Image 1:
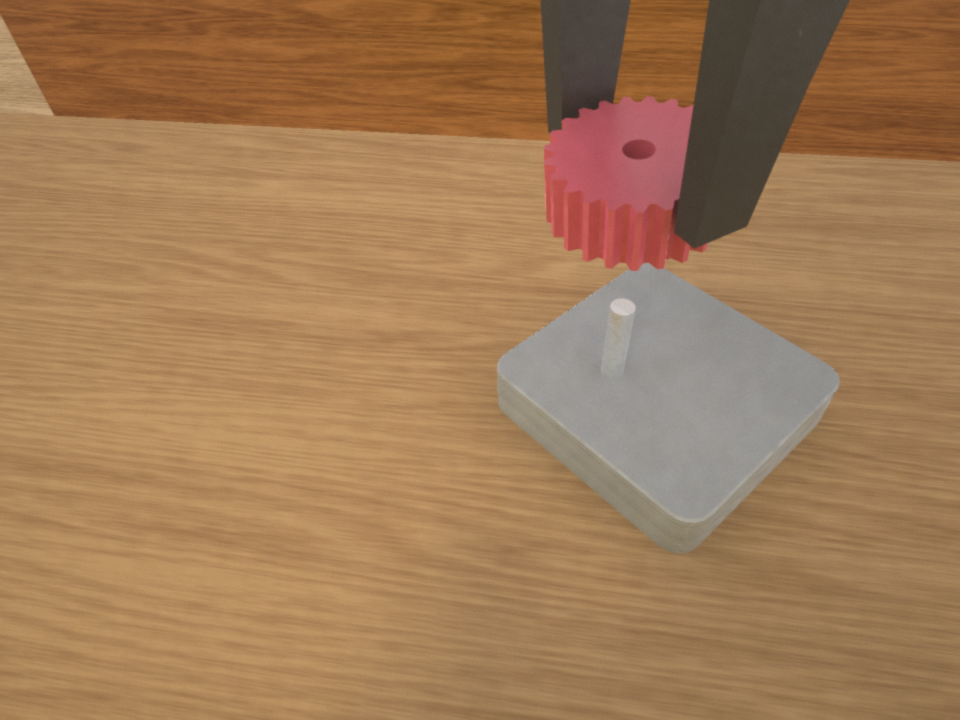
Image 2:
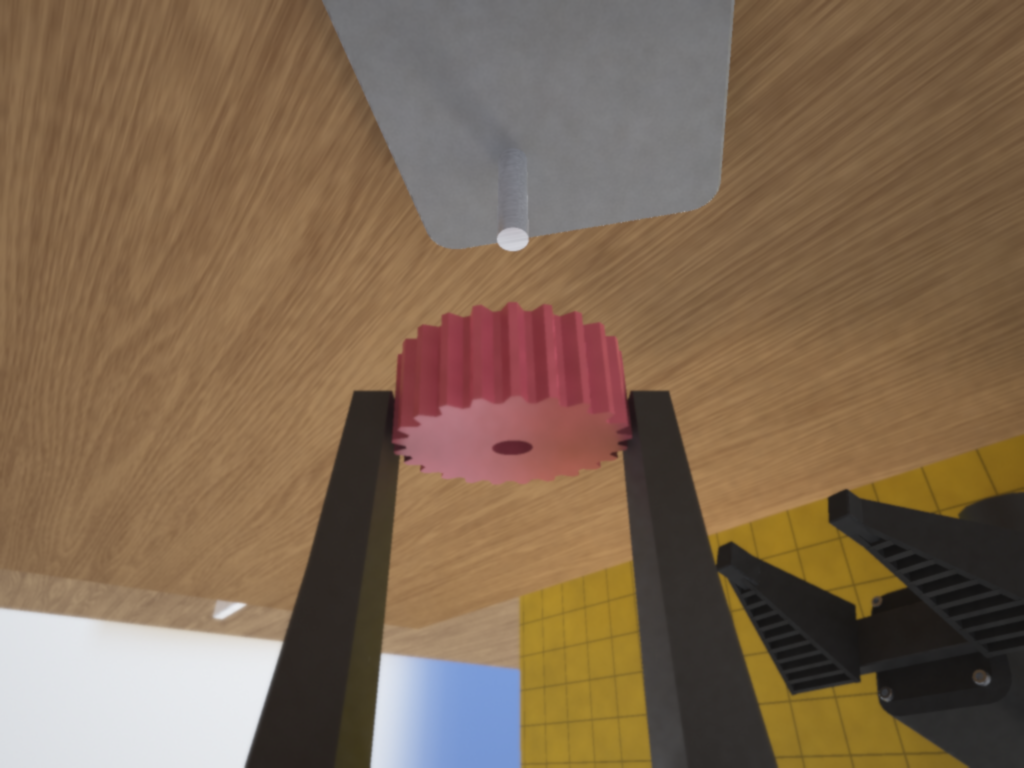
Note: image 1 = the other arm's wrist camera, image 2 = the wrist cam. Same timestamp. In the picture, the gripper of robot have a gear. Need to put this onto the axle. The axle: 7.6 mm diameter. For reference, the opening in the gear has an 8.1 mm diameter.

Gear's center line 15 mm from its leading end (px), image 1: (637, 161)
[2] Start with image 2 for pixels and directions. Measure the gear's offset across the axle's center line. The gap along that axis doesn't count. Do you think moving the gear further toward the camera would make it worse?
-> No
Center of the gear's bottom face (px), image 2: (509, 365)
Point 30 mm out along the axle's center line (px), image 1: (636, 226)
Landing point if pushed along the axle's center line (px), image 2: (510, 244)
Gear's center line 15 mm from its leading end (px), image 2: (511, 431)
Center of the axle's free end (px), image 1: (622, 306)
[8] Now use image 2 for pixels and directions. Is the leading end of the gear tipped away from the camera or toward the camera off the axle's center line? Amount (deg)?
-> Toward, 6°
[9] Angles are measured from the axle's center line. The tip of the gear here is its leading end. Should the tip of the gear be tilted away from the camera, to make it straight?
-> Yes
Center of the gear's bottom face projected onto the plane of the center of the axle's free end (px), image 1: (617, 307)
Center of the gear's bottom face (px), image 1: (633, 208)
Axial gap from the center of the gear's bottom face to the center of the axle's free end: 35.7 mm
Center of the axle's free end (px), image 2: (512, 239)
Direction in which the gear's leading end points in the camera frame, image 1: [0.11, 0.61, 0.78]
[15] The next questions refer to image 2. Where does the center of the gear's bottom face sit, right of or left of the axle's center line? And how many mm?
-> Left, 0.7 mm
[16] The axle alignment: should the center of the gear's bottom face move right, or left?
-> Right
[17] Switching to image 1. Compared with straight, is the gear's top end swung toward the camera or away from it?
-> The top end is swung toward the camera.
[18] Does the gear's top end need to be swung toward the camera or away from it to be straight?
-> The top end needs to be swung away from the camera.
